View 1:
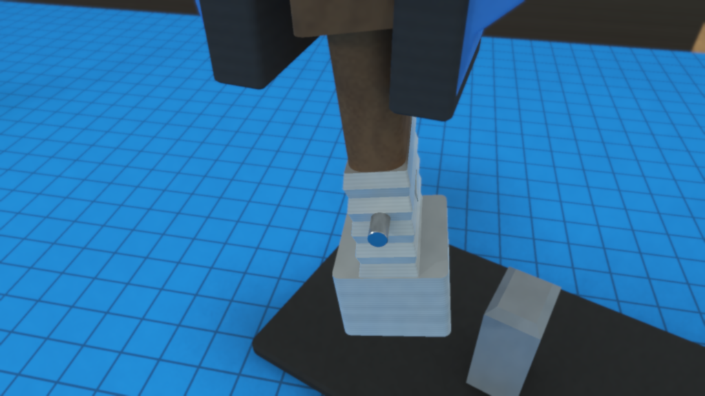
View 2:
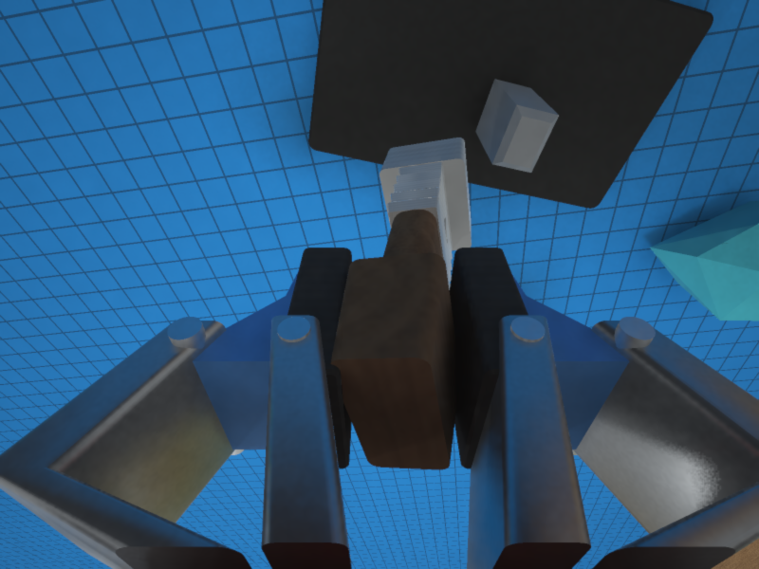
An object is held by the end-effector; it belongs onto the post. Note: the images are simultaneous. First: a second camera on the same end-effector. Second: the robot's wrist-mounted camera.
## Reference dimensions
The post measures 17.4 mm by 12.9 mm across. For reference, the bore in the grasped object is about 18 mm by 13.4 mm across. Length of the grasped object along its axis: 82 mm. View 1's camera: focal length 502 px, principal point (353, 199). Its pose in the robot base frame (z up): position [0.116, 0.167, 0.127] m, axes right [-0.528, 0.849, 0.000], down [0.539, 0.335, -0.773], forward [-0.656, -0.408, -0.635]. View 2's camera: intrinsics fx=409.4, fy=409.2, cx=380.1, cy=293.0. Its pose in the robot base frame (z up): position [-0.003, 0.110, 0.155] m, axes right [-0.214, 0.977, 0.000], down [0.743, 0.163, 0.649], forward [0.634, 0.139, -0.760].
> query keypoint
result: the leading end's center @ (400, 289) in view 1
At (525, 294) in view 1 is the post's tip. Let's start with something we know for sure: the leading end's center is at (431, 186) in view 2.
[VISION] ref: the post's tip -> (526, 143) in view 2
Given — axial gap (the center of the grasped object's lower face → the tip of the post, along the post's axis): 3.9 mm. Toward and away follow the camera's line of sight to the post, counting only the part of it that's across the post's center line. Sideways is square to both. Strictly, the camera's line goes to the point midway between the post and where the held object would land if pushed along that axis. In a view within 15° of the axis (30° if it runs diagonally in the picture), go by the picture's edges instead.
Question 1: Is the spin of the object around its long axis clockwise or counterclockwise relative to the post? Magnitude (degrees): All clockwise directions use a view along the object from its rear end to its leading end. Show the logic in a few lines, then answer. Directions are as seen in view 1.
Across its leading end, its midline runs from (352, 289) to (449, 289)
Matched to the post, that would run from (359, 276) to (445, 305)
So it's rolled about 24° counterclockwise
Final answer: 24° counterclockwise

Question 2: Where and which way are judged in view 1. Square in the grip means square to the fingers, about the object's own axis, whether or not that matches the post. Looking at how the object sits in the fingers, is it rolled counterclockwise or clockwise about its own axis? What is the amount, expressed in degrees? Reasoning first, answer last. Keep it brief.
Across its leading end, its midline runs from (352, 289) to (449, 289)
Square in the fingers, that would run from (355, 282) to (449, 297)
So it's rolled about 12° counterclockwise
Final answer: 12° counterclockwise

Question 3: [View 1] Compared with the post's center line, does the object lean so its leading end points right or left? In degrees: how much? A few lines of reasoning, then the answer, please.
Leading end at (400, 289)
50 mm back along its center line: (374, 76)
If it were straight, that would be at (418, 83)
The difference has a component of 47.5 px left
At about 6.0 px/mm, that's 47.5 / 6.0 = 7.9 mm
Its rear end leans asin(7.9 / 50) = 9° that way, so its leading end points right
Final answer: 9° right

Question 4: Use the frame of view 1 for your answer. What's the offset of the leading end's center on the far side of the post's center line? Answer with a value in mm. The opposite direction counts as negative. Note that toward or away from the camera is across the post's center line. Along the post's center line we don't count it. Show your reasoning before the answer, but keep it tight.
View 1: leading end at (400, 289), post at (525, 294)
View 2: leading end at (431, 186), post at (526, 143)
Let g be the gap along the axis, d the offset away from view 1's camera, and s the offset to the right in view 1
s ≈ -27.1 mm
In view 1 it looks -8.4 mm out along the axis: 0.69 g + 0.72 d + 0.12 s = -8.4
In view 2 it looks -7.5 mm out along the axis: 0.46 g - 0.65 d + 0.61 s = -7.5
Solving: g = 4.0 mm, d = -11.0 mm
Final answer: -11.0

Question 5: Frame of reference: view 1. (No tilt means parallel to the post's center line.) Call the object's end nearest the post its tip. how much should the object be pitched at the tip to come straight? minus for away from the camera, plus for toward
-2°

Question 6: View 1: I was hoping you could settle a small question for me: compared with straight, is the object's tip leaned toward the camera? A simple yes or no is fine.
Yes
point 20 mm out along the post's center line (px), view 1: (546, 231)
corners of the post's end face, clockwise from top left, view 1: (516, 269), (552, 283), (536, 323), (497, 306)
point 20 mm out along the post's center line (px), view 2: (547, 172)
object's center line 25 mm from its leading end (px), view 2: (424, 227)
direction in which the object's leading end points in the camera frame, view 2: [0.16, -0.62, 0.77]
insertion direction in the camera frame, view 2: [0.00, -0.65, 0.76]
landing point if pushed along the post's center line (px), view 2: (429, 180)
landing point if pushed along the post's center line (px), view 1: (399, 301)

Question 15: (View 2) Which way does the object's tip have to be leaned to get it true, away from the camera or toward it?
Toward

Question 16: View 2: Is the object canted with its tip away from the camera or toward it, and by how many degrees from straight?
Tip away from the camera, 6°
